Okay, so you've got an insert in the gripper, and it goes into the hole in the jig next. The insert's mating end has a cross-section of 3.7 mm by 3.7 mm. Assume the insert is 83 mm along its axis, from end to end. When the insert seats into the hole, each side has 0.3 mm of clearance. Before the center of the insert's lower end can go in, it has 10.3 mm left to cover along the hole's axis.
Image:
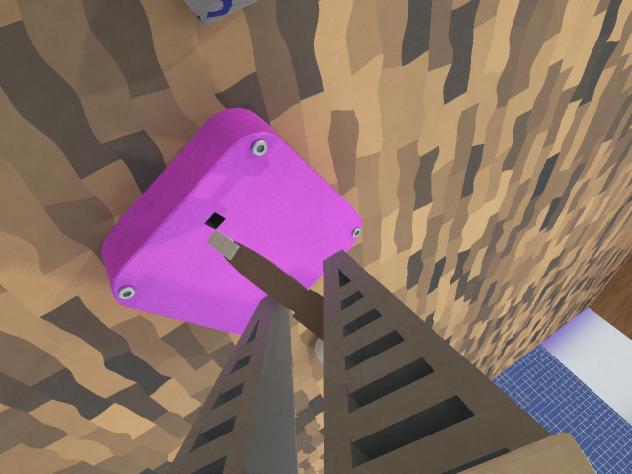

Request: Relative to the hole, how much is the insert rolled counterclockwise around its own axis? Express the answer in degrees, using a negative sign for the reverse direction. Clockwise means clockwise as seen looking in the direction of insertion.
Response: -1
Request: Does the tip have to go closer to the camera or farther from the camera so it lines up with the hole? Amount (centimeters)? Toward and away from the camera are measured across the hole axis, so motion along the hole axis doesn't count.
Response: Farther, 0.4 cm
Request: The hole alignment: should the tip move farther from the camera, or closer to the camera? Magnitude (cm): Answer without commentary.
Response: Farther, 0.4 cm
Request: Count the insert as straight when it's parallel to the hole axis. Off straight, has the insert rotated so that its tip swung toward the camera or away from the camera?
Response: Away from the camera
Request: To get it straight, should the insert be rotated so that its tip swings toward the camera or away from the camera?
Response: Toward the camera
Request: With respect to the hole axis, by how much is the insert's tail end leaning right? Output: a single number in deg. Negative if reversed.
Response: 15
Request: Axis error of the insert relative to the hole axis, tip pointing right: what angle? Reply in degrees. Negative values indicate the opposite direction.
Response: -15
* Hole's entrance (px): (215, 221)
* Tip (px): (216, 238)
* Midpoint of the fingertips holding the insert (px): (305, 281)
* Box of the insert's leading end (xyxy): [206, 228, 225, 247]
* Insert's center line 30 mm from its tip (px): (297, 298)
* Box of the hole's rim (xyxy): [204, 212, 226, 229]
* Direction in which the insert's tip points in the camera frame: [-0.69, -0.39, 0.61]
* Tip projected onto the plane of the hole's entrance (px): (202, 214)
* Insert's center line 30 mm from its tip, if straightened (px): (269, 330)
